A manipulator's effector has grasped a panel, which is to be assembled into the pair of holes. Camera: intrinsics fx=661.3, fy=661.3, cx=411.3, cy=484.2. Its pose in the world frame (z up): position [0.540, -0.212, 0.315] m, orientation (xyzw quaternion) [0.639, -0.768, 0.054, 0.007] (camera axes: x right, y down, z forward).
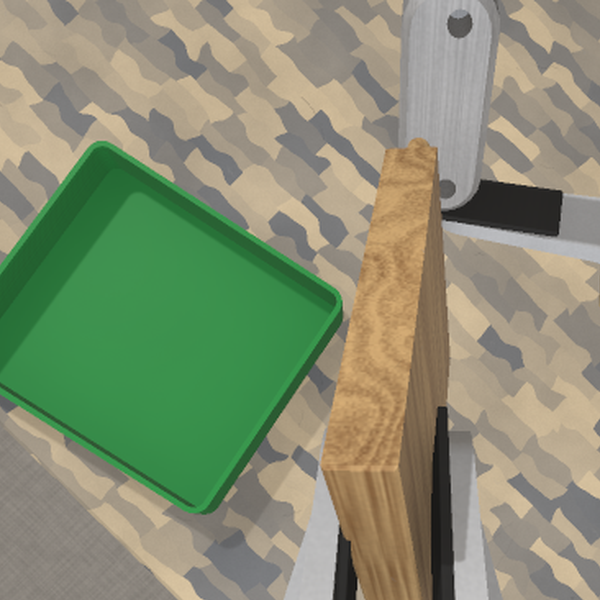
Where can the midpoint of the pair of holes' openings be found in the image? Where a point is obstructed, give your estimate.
(451, 114)

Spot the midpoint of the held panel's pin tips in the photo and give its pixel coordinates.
(426, 235)

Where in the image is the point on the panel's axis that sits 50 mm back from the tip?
(402, 434)

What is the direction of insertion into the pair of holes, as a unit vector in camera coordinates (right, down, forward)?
[0.02, -0.82, 0.57]

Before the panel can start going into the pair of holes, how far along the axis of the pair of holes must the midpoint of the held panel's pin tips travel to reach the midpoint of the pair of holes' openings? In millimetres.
34.1 mm

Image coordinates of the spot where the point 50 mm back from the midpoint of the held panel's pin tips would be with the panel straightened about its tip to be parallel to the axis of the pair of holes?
(423, 437)

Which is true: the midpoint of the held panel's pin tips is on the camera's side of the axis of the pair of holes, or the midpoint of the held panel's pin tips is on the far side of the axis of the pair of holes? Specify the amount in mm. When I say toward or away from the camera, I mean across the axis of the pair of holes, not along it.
far side, 6.0 mm

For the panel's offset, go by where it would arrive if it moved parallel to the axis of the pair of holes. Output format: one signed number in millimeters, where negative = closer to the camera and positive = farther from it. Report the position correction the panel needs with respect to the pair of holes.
-6.0

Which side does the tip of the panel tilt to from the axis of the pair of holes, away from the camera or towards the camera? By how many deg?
away, 1 deg

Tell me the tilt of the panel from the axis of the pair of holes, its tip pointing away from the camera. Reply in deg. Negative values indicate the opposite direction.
1

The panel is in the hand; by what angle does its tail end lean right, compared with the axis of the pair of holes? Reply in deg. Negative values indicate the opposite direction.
-4

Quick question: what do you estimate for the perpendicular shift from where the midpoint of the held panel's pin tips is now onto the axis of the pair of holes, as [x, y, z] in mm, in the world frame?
[2.2, -5.1, 5.8]

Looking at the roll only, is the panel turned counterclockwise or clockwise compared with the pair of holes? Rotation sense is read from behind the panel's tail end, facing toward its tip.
counterclockwise

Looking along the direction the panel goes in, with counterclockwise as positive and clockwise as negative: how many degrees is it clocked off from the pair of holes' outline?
8°

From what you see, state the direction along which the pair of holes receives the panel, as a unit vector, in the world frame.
[0.83, -0.22, -0.51]

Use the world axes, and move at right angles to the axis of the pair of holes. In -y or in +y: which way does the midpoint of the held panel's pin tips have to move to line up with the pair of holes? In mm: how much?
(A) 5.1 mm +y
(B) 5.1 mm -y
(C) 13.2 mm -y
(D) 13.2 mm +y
B

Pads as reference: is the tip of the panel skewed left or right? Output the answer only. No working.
right

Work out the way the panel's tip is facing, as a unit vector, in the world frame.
[0.81, -0.28, -0.51]

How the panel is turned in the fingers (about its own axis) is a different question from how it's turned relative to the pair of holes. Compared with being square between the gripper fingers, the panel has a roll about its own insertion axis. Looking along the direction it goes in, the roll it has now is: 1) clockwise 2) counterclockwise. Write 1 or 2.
2

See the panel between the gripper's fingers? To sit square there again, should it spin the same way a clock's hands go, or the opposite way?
It should spin the same way as a clock's hands, by 7°.
